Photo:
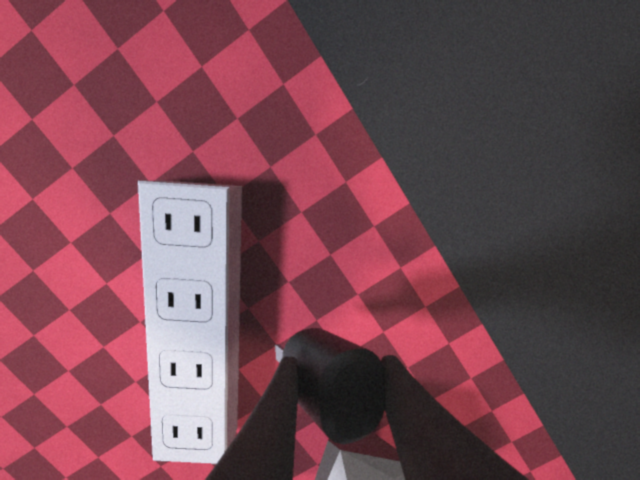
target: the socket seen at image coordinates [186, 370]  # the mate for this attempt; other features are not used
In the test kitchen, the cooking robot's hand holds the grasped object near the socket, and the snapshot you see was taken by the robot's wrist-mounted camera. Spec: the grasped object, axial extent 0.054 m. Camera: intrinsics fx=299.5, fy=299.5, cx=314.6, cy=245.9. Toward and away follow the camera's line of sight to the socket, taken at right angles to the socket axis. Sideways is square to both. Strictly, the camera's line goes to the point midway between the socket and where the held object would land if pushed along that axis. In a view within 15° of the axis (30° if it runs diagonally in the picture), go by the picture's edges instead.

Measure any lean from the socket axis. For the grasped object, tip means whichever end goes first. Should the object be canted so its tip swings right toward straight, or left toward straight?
Right

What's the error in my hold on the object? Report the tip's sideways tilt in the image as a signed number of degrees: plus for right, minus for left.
-17°

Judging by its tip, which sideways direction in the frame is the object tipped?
Left

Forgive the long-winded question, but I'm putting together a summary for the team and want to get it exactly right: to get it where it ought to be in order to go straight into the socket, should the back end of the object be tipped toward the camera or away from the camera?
Away

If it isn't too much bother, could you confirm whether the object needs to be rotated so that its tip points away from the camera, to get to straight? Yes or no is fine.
No

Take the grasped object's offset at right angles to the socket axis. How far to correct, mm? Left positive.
40.8 mm

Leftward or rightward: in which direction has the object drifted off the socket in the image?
Rightward

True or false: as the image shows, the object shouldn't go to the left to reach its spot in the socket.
False

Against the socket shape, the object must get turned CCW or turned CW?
CW

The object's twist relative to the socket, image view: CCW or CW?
CCW

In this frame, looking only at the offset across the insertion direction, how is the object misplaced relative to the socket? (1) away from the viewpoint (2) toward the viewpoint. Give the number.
2
